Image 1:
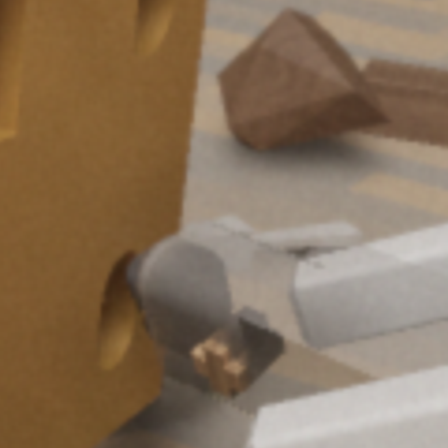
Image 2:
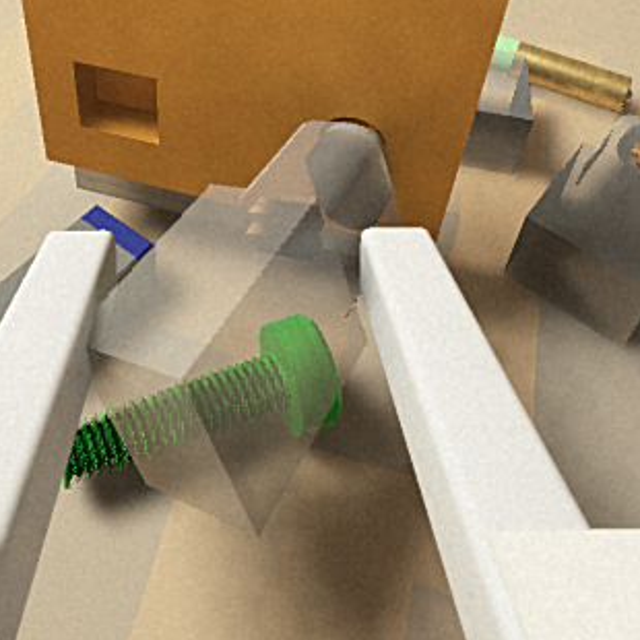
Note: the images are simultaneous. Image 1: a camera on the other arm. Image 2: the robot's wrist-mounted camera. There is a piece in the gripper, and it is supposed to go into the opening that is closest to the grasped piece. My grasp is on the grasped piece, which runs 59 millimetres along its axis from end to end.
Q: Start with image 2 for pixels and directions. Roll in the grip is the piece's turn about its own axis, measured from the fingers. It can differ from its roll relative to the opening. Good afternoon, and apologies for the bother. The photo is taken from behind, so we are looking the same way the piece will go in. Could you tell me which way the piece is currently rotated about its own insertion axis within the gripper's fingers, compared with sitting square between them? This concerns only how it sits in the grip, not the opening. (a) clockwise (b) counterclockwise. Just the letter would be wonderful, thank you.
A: b
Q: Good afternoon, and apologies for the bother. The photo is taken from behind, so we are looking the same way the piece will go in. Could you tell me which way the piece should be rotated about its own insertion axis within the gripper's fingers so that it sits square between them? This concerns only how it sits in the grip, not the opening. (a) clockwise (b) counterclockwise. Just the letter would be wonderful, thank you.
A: a
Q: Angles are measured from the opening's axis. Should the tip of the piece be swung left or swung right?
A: It should be swung left.
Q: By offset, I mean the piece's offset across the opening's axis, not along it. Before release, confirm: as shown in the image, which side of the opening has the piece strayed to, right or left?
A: Right
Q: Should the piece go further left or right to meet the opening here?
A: left
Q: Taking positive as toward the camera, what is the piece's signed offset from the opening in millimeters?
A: +4 mm
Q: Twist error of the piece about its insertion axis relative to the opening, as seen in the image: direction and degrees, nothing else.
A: counterclockwise 25°
